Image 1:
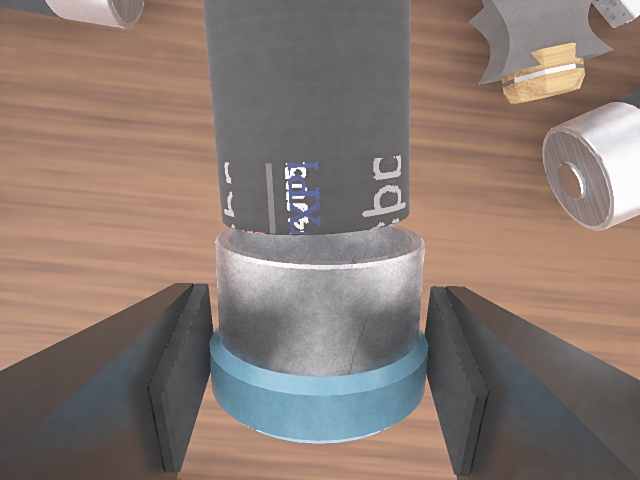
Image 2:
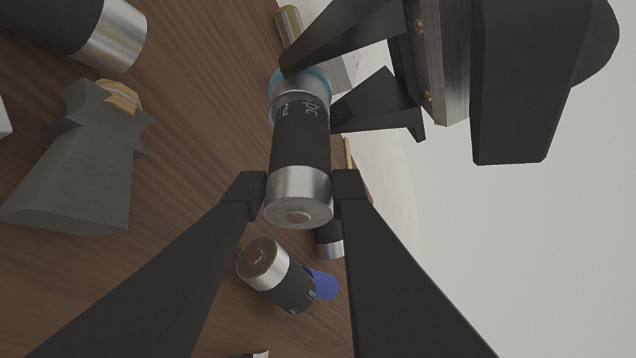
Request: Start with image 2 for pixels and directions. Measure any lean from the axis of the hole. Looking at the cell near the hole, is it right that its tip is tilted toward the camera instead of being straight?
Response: Yes

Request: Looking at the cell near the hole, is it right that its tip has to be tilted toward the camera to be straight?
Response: No

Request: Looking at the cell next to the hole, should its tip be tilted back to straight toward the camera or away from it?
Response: Its tip should be tilted back away from the camera.

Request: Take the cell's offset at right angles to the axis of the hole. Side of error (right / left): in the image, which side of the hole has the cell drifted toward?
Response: Right

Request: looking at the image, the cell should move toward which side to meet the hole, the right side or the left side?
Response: the left side

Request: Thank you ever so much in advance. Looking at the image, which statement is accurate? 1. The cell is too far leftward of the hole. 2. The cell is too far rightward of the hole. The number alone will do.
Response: 2
